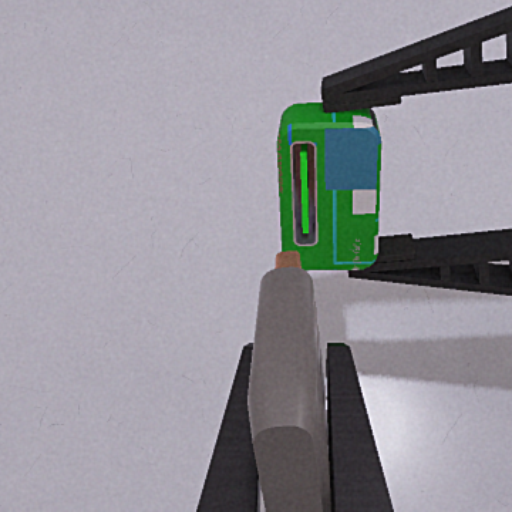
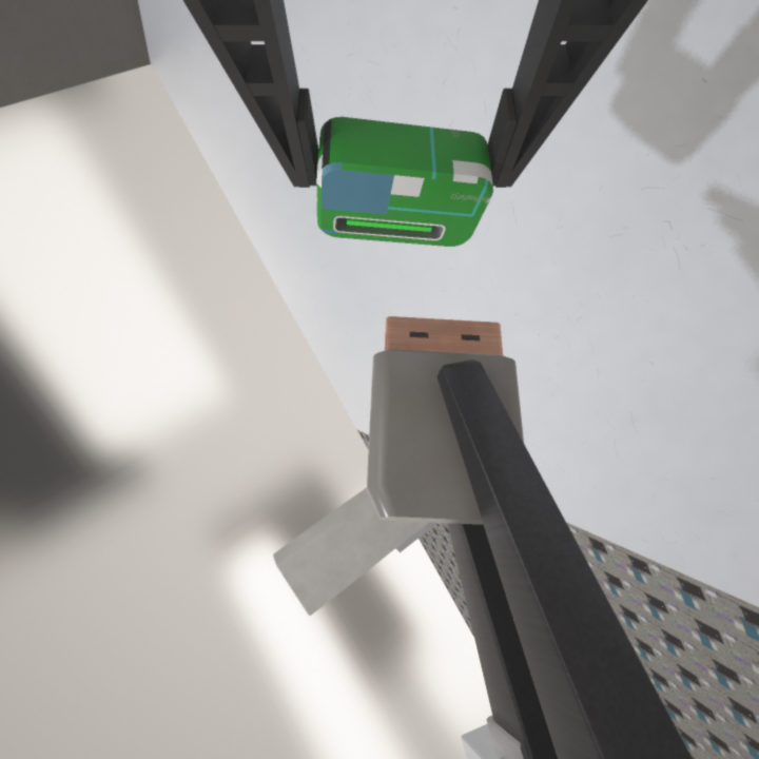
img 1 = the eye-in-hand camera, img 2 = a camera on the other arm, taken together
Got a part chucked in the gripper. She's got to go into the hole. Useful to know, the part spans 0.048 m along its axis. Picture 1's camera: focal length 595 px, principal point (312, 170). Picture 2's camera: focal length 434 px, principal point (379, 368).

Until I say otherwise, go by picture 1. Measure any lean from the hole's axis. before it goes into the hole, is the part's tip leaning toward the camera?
no
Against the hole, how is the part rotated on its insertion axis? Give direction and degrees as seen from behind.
Anticlockwise 5°
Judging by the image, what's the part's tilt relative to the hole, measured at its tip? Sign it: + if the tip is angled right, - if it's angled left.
-2°
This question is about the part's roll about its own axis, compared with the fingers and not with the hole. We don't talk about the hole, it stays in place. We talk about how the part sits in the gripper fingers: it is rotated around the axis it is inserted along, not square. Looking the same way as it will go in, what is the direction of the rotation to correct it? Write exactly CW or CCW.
CW
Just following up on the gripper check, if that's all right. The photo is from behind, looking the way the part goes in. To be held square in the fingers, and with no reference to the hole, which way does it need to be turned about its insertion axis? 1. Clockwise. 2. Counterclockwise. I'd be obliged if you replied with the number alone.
1
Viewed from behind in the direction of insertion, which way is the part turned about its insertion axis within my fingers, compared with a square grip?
Anticlockwise
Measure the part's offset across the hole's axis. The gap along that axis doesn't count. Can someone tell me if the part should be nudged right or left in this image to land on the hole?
It should be nudged right.
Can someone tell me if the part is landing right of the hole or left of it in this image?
It's landing left of it.
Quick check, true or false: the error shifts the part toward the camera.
False
